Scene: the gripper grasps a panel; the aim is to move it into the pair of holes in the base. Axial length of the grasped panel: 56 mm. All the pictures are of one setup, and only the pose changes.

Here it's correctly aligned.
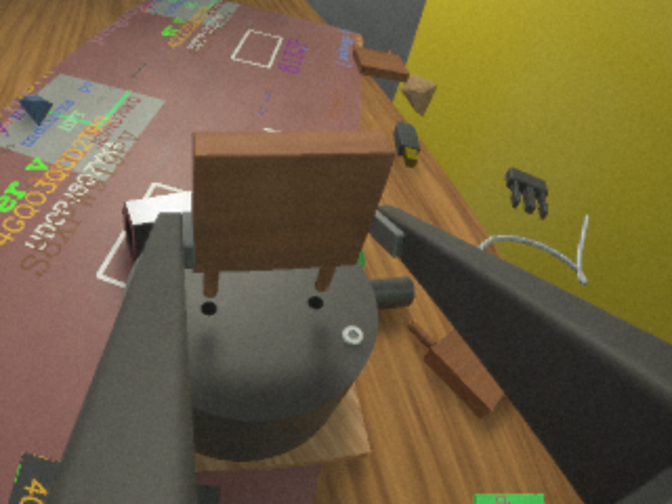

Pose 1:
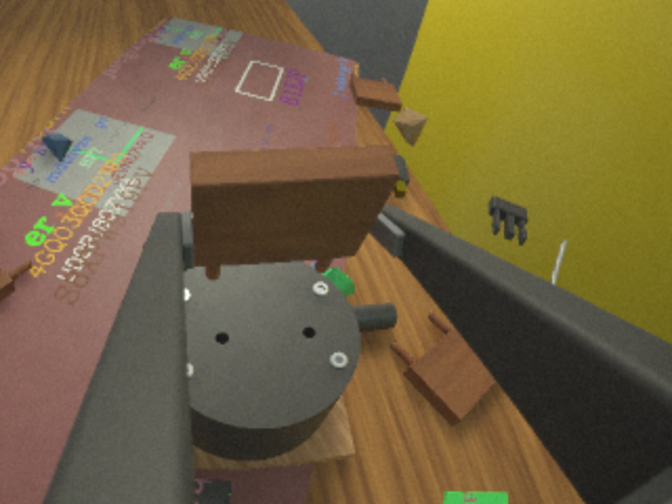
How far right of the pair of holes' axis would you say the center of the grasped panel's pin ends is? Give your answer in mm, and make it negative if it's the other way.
-4.7

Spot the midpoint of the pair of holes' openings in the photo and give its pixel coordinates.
[266, 335]

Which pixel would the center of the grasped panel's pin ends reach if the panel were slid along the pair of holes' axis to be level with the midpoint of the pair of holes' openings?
[252, 342]

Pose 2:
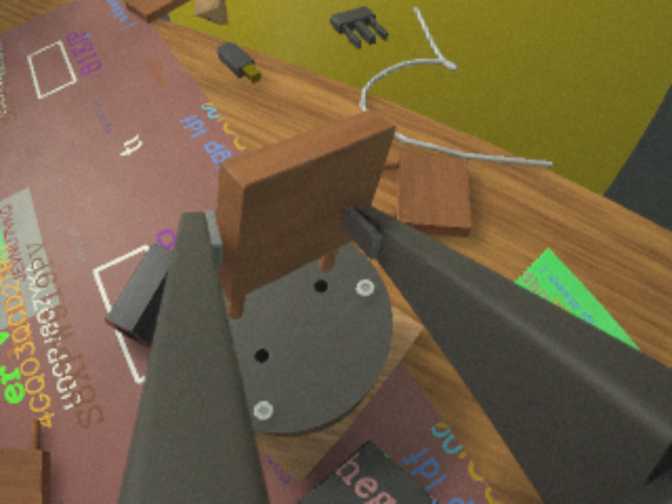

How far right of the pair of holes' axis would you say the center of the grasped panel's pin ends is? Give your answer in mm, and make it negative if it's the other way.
-0.3

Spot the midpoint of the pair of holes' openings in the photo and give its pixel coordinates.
[292, 320]

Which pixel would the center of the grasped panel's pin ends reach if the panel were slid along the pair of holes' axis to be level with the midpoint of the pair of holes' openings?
[291, 320]

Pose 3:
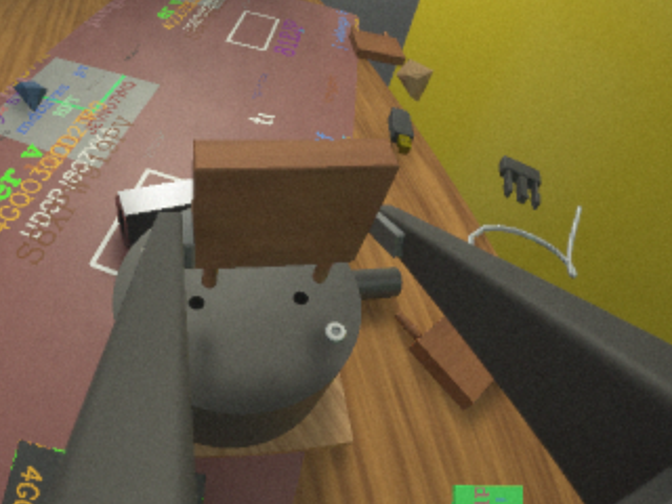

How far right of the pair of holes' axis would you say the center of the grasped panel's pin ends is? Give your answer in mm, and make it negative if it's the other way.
3.4

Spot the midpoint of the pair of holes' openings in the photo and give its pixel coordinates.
[249, 301]

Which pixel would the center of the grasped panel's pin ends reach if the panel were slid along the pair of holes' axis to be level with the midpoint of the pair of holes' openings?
[260, 299]

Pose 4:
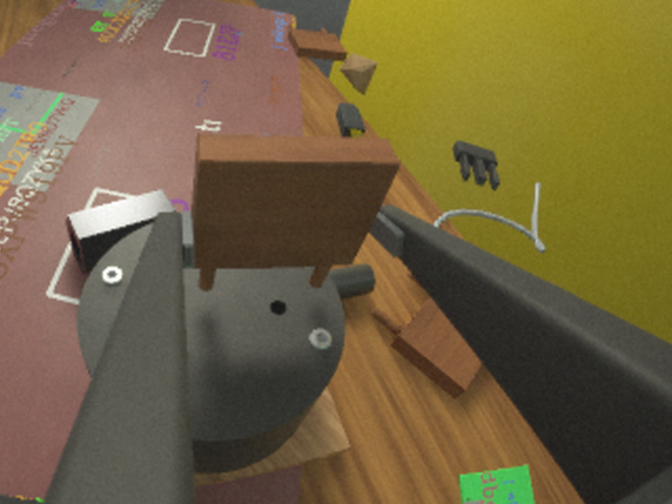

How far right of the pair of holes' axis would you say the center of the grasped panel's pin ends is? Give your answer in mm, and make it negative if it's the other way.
9.2

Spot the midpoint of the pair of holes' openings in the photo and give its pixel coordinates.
[224, 317]

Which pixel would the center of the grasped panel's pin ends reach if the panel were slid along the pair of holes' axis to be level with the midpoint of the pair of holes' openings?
[259, 296]

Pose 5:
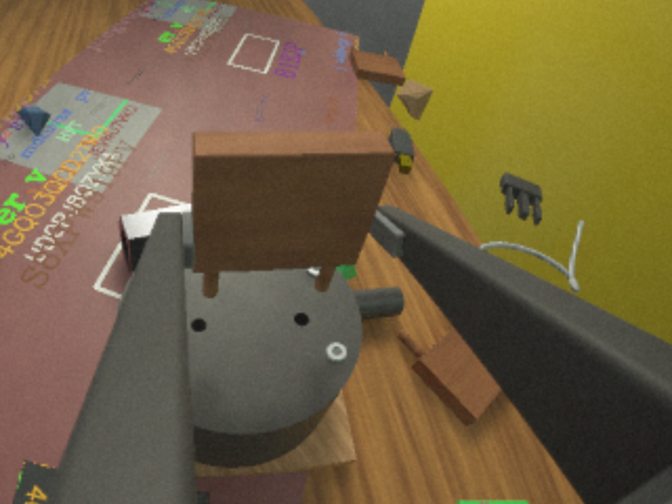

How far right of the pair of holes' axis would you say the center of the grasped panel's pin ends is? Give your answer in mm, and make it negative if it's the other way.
2.9

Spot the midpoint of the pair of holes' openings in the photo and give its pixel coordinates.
[251, 322]

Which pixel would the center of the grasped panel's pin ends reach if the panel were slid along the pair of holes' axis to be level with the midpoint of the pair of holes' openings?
[260, 320]

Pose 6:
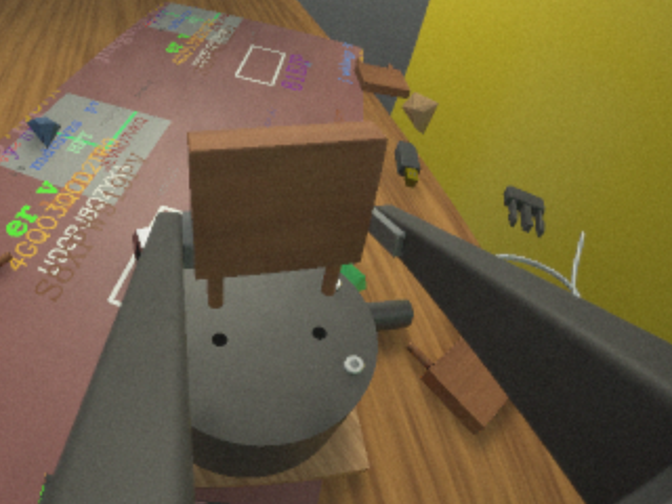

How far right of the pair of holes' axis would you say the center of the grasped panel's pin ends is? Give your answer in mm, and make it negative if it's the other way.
-2.4

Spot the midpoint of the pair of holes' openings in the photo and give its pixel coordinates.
[270, 337]

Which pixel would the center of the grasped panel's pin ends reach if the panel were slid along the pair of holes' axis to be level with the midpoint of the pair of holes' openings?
[263, 337]

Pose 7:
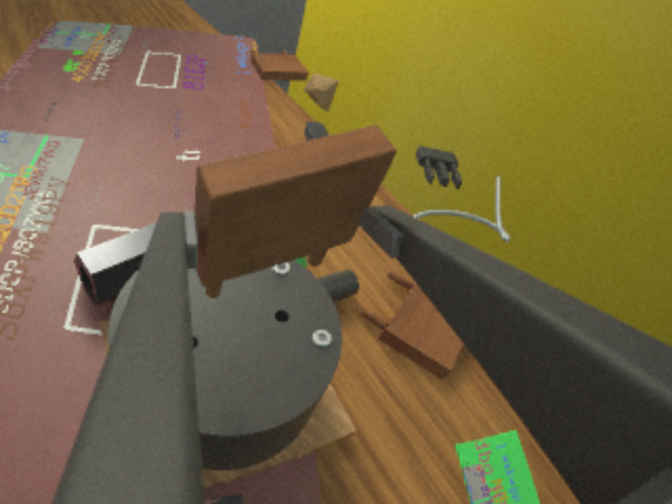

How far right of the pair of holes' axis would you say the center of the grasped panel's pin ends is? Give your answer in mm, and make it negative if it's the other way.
6.0

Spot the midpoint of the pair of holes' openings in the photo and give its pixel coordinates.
[237, 329]

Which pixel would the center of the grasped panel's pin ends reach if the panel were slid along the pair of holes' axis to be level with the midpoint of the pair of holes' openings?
[256, 324]
